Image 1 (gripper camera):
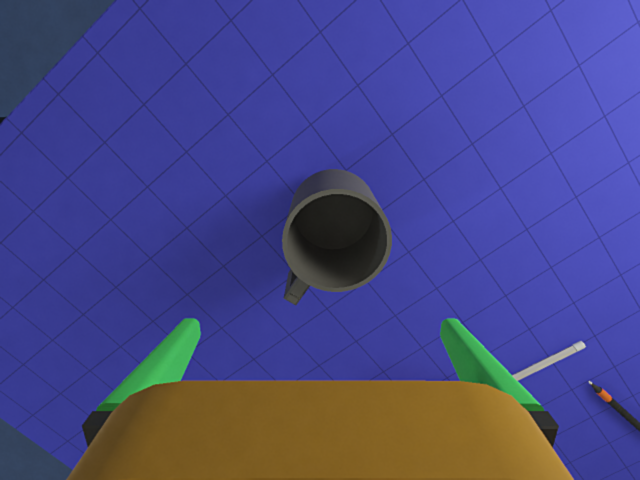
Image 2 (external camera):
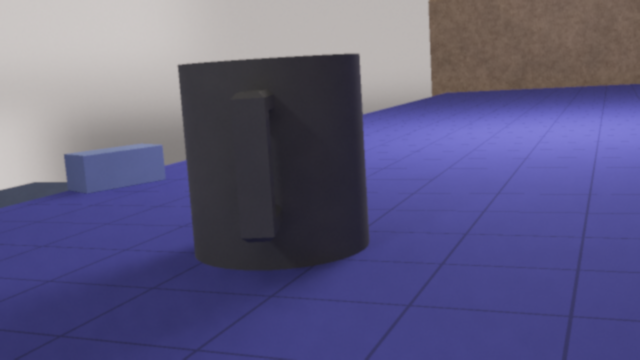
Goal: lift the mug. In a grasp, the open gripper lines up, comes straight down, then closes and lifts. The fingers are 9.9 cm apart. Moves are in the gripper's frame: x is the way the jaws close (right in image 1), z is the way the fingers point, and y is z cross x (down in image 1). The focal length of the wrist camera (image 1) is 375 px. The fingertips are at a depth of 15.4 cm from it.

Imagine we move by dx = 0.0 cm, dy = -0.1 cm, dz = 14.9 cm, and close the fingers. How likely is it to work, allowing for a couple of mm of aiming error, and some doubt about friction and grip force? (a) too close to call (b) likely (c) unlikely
a

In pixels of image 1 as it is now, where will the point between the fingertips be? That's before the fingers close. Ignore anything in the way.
[320, 220]

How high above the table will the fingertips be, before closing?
5.6 cm

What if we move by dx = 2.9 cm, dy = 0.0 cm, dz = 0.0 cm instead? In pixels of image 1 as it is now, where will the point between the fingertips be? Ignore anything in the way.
[391, 328]

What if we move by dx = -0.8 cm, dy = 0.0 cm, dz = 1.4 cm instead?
[302, 311]

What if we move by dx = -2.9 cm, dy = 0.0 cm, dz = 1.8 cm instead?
[257, 305]

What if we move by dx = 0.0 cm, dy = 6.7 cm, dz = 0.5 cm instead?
[320, 442]
